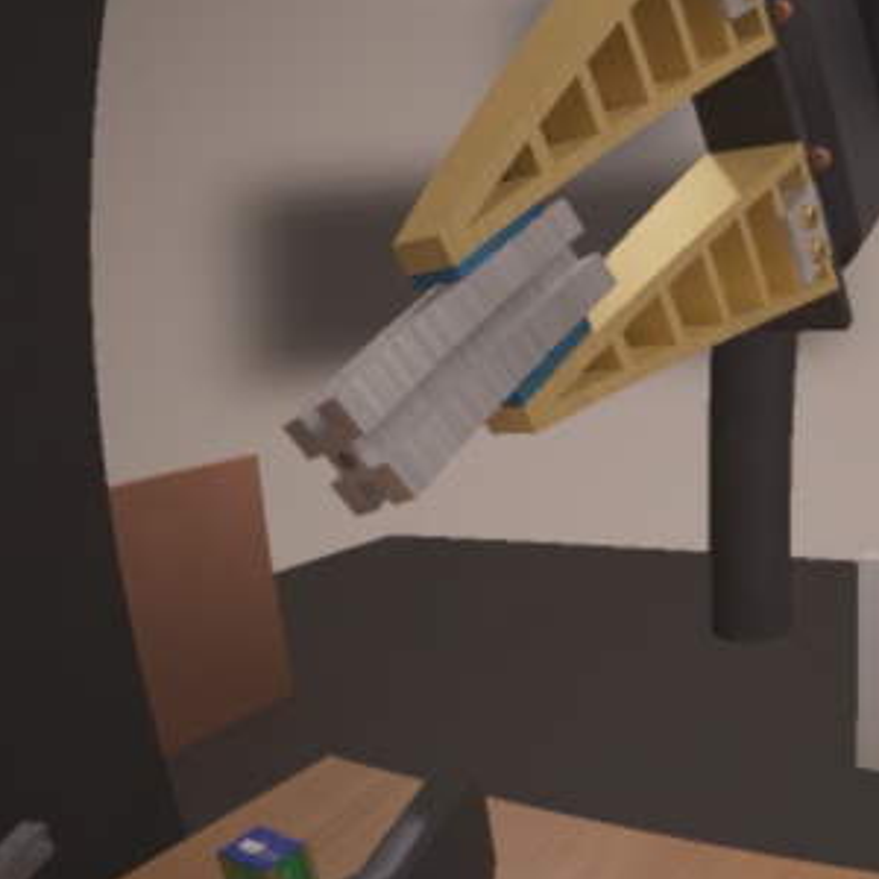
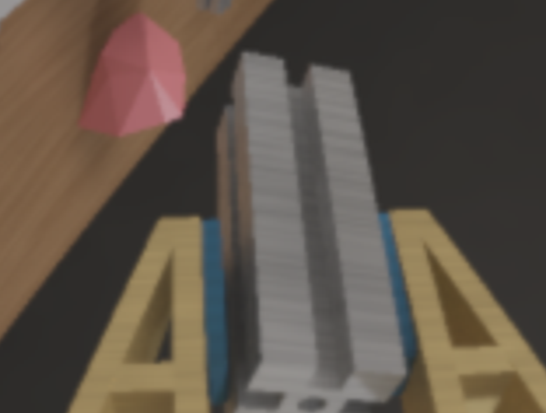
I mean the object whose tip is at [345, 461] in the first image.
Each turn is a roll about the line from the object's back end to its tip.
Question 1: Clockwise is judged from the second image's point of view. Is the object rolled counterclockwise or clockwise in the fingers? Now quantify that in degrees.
Clockwise, 14 deg
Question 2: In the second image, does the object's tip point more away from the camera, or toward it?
Away
